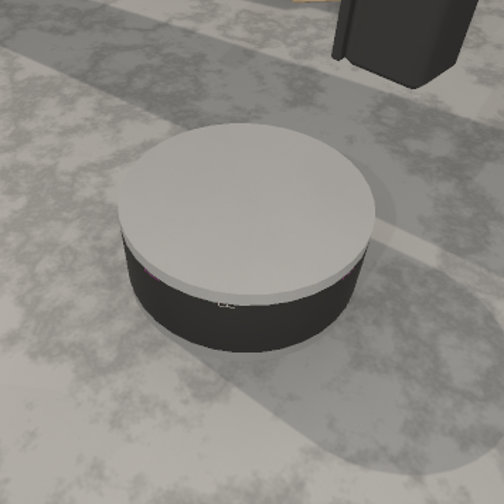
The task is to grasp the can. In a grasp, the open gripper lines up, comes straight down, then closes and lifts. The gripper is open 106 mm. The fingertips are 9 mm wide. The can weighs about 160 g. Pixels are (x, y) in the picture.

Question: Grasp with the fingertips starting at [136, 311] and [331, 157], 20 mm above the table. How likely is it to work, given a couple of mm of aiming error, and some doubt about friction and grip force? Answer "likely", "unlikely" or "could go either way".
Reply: likely
